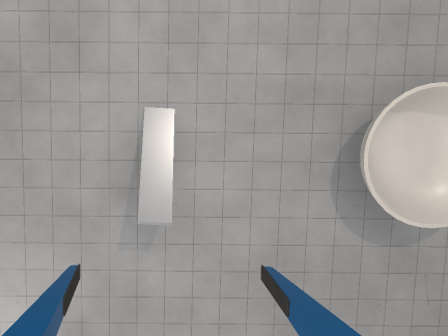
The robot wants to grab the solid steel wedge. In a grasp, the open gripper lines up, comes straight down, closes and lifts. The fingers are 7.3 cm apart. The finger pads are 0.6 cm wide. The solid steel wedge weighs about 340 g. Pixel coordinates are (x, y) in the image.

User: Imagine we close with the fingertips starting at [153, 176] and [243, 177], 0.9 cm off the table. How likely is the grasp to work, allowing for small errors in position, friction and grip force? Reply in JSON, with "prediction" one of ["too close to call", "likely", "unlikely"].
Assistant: {"prediction": "unlikely"}
